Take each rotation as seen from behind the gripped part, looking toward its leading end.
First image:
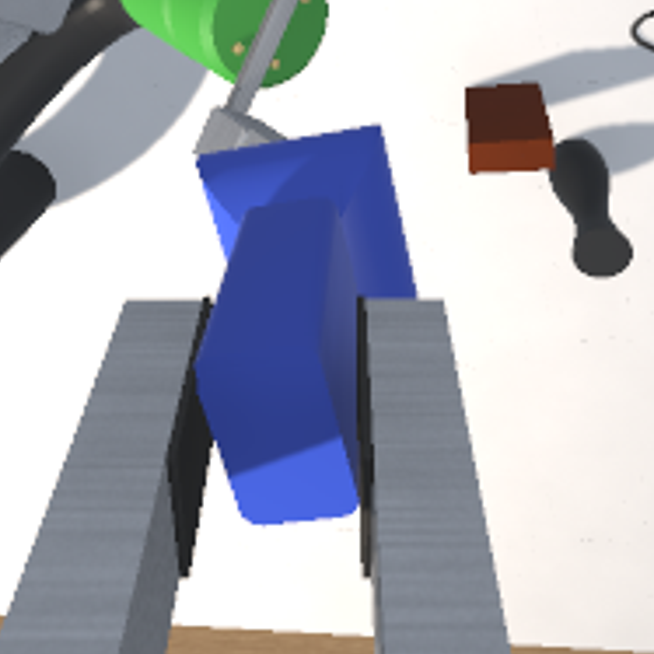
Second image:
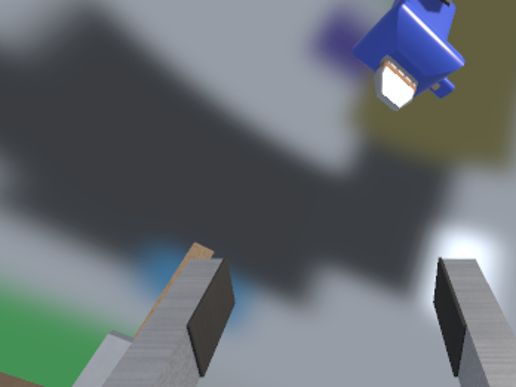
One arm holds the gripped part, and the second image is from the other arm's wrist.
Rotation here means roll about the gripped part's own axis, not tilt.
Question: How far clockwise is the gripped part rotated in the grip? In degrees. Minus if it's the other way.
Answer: -12

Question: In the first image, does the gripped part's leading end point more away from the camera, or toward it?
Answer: Away
